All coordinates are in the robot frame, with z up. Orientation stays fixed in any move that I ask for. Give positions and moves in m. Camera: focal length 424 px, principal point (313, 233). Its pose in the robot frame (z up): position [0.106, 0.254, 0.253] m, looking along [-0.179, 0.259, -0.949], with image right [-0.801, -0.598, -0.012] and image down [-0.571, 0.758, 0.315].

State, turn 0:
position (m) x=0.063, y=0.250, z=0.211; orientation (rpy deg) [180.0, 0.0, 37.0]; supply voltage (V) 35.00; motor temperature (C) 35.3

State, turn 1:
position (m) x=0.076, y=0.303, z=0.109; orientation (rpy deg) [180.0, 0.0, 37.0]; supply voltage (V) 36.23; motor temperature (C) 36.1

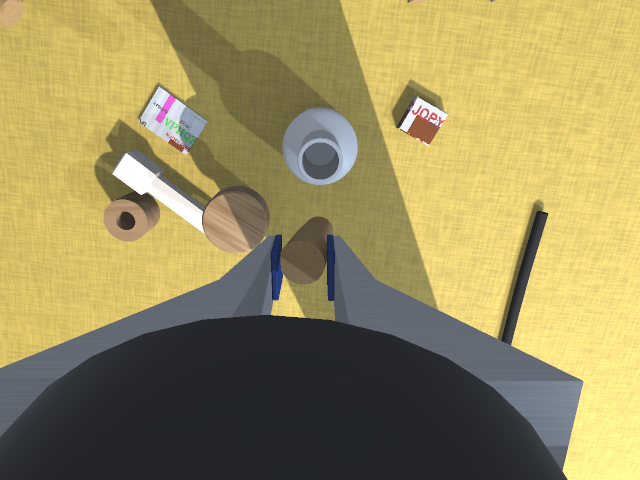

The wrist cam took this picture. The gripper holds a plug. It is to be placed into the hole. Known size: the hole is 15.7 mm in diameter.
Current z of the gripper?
0.109 m
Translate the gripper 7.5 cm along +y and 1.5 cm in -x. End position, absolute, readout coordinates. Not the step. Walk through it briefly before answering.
Now at x=0.076, y=0.303, z=0.109
Move by x=-0.015, y=0.075, z=0.000
x: 0.076 - 0.015 = 0.061
y: 0.303 + 0.075 = 0.378
z: 0.109 + 0.000 = 0.109
Answer: x=0.061, y=0.378, z=0.109
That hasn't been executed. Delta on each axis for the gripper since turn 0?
x=0.013, y=0.053, z=-0.102
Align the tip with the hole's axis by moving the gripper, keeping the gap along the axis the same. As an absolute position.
x=0.093, y=0.280, z=0.109
